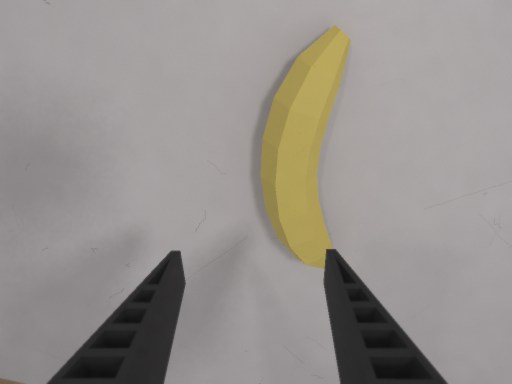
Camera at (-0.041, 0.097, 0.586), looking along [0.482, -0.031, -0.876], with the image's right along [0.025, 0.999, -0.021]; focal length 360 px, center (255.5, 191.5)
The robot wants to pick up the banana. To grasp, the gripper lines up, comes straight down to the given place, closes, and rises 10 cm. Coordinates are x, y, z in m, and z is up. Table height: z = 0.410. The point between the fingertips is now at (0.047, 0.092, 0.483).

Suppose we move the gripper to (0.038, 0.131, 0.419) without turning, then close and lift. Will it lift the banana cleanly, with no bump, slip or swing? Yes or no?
No

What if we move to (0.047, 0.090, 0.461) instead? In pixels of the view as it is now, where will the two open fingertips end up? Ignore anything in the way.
(189, 231) and (311, 230)
